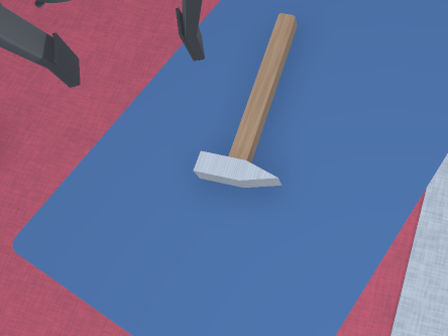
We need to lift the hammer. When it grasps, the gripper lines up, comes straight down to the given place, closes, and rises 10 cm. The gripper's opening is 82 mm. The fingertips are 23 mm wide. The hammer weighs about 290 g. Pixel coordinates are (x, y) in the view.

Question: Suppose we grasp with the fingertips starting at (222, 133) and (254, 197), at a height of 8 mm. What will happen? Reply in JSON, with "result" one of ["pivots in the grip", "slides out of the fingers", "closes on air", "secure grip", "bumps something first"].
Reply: {"result": "secure grip"}
